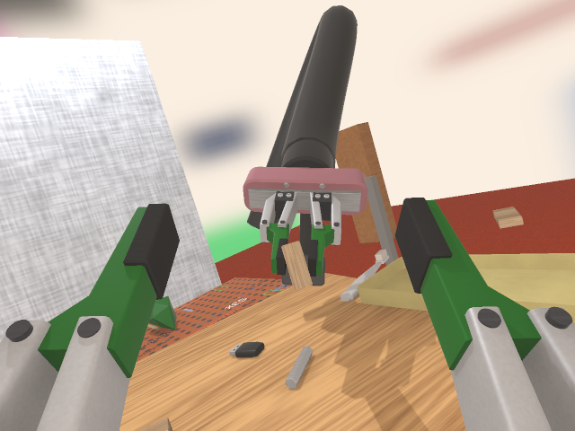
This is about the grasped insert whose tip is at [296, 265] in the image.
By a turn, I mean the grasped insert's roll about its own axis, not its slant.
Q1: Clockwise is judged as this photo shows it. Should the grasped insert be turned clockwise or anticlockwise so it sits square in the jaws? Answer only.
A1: Clockwise

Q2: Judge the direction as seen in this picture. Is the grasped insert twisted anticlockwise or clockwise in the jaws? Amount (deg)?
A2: 19° anticlockwise

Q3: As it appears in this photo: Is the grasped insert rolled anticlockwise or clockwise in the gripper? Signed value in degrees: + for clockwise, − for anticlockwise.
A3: -19
